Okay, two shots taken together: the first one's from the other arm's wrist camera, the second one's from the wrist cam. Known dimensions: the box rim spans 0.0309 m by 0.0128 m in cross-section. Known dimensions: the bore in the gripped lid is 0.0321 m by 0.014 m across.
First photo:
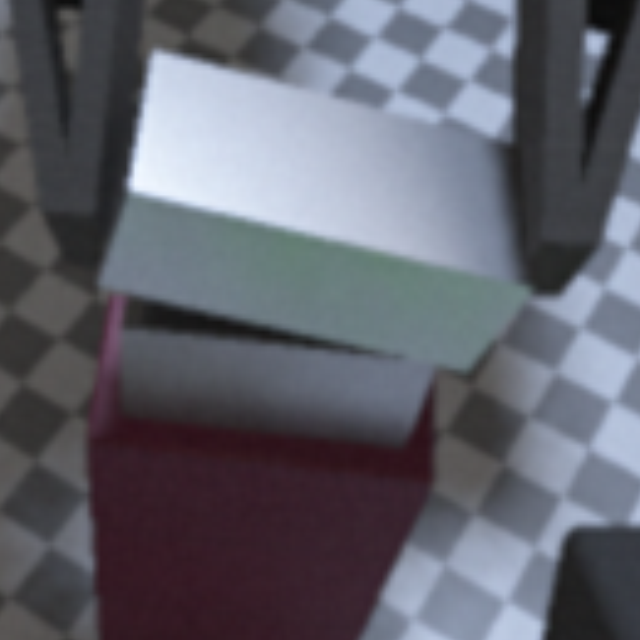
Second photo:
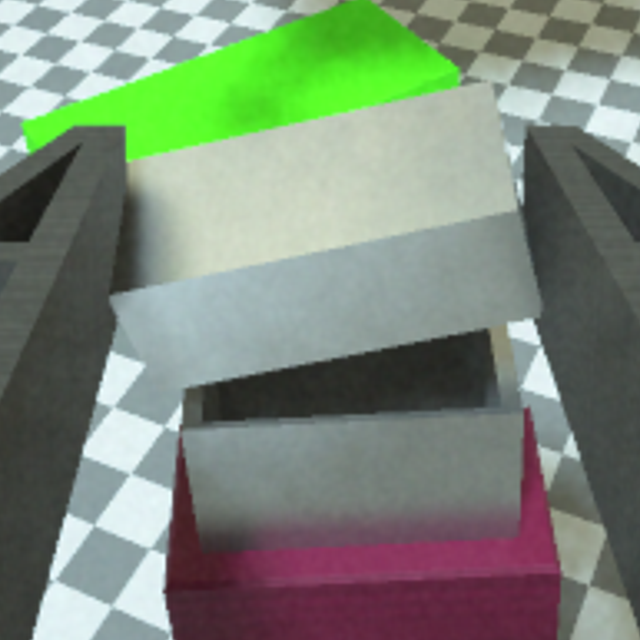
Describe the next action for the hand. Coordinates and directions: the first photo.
Swing the gripped lid's back end 11.6° to the left and 4.6° nearer to the camera, pivoting on its lower end. Shift the gripped lid 2.2 mm further from the camera. Then slide it straight on.

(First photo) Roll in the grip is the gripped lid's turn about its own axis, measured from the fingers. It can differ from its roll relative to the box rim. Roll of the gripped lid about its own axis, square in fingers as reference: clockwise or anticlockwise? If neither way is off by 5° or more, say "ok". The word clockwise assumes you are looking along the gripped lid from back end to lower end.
ok
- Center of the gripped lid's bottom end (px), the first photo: (289, 261)
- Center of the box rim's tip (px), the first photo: (282, 291)
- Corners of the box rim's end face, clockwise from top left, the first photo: (137, 224), (437, 256), (437, 362), (120, 328)
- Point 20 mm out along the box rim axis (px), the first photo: (306, 160)
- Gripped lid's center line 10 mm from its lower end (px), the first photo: (325, 192)
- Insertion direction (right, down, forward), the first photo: [-0.01, 0.53, 0.85]
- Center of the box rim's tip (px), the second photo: (349, 367)
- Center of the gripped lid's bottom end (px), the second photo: (345, 286)
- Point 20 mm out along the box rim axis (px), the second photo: (338, 204)
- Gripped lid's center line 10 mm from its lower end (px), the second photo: (316, 210)
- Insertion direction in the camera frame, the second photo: [0.06, 0.84, 0.54]
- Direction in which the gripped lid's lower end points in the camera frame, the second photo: [0.26, 0.78, 0.57]
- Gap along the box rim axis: 8.2 mm
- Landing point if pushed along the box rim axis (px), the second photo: (349, 349)
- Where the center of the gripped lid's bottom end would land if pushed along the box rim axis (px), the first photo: (280, 309)
